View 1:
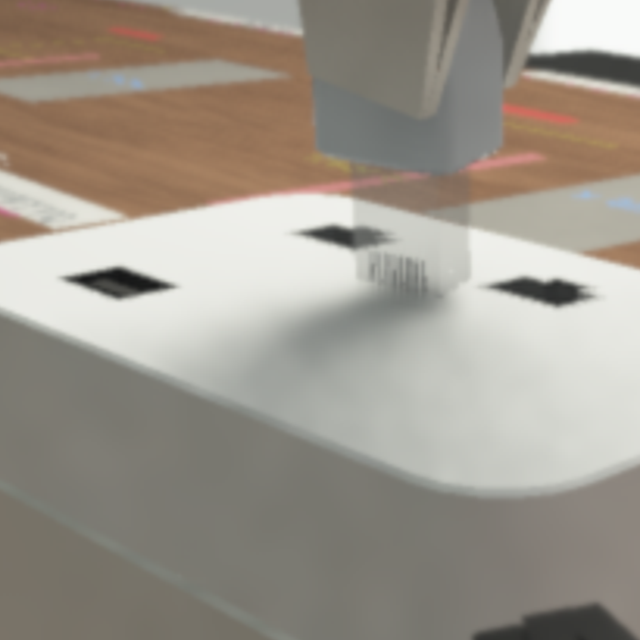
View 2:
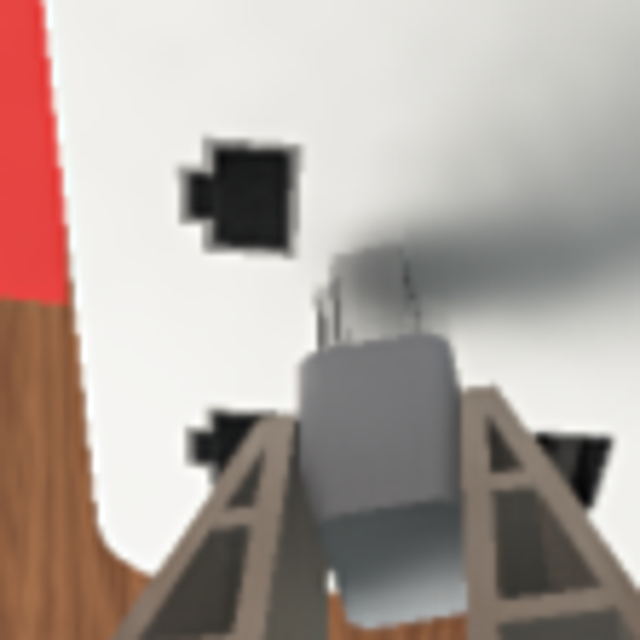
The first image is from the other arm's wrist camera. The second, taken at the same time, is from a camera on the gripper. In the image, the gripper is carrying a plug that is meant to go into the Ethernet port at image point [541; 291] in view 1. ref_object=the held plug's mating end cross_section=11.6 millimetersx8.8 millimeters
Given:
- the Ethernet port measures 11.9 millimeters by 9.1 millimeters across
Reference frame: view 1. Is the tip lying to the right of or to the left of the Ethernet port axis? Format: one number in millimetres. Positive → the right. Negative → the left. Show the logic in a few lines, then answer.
Tip at (413, 280), Ethernet port at (541, 291)
Gap along the axis ≈ 1.7 mm
Pushed straight in, it lands at (413, 294)
Its miss has a component of 127.6 px to the left
Scale that way ≈ 8.53 px/mm
Offset = 127.6 / 8.53 = 15.0 mm
So: -15.0

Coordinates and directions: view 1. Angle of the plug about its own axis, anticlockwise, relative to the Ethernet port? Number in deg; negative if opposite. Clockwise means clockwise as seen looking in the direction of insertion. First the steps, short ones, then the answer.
Across its tip, its midline runs from (371, 271) to (456, 289)
Matched to the Ethernet port, that would run from (380, 268) to (448, 293)
So it's rolled about 15° anticlockwise
So: +15

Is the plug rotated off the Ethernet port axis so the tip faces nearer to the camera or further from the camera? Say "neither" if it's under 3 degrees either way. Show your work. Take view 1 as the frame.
If it were straight, the plug would be seen about 75° from end-on
It's seen about 70° from end-on
Its tail end leans 75 - 70 = 5° nearer to the camera, so its tip points further from the camera
So: Further

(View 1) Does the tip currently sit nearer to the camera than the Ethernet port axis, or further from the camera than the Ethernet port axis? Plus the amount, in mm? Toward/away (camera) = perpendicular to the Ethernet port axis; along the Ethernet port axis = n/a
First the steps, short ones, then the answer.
View 1: tip at (413, 280), Ethernet port at (541, 291)
View 2: tip at (376, 293), Ethernet port at (251, 199)
Let g be the gap along the axis, d the offset away from view 1's camera, and s the offset to the right in view 1
s ≈ -15.0 mm
In view 1 it looks 0.9 mm out along the axis: 0.96 g + 0.26 d + 0.01 s = 0.9
In view 2 it looks 12.7 mm across the axis (right is positive): -0.66 d - 0.75 s = 12.7
Solving: g = 1.7 mm, d = -2.2 mm
So: Nearer, 2.2 mm
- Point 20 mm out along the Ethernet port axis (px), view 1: (546, 116)
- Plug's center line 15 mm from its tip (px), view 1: (409, 151)
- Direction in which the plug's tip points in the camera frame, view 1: [0.00, 0.86, 0.51]
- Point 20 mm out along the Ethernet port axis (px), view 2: (233, 363)
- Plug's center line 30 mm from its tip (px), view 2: (399, 539)
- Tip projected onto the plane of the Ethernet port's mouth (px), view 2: (377, 281)

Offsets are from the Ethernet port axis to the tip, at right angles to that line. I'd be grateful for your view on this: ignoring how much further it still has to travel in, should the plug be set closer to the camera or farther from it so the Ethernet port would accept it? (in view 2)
closer

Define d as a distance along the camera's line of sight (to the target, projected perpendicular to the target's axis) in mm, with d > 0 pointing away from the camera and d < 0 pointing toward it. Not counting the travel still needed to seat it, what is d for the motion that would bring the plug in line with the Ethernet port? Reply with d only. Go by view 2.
-9.0
